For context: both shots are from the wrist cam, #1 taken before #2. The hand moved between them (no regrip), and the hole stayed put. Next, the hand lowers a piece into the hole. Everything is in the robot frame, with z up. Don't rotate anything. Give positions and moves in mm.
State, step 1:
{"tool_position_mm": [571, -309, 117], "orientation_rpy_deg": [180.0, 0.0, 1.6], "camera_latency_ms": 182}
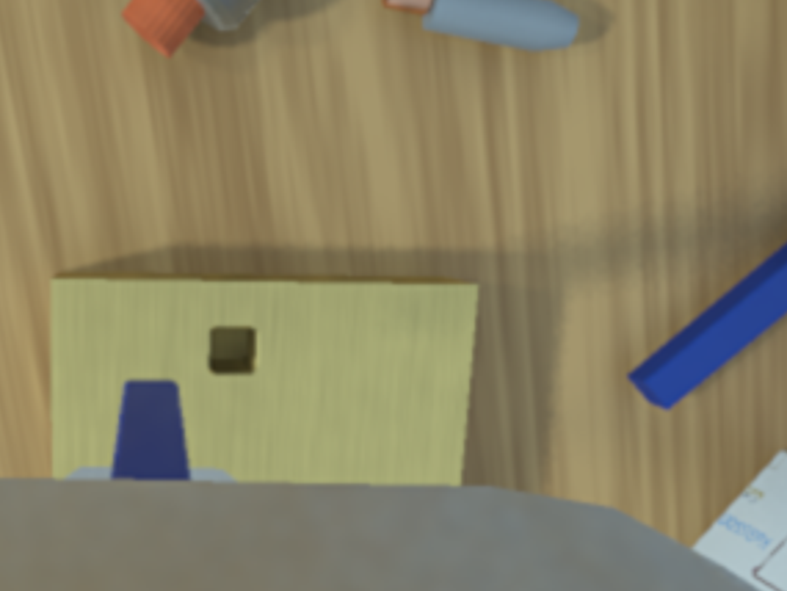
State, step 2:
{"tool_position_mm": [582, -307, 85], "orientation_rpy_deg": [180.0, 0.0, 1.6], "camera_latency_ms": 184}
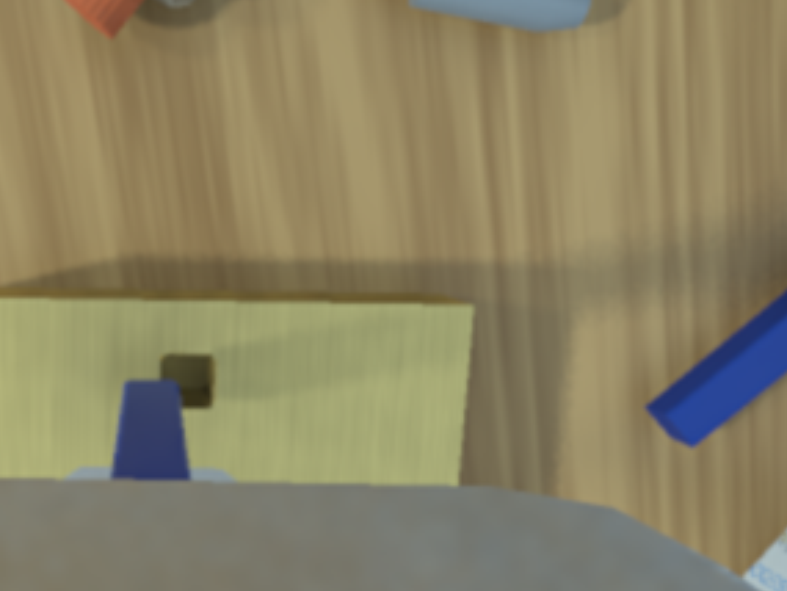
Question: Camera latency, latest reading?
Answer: 184 ms
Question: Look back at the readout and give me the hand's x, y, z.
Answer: [582, -307, 85]
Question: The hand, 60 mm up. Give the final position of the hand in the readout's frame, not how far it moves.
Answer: [582, -307, 145]
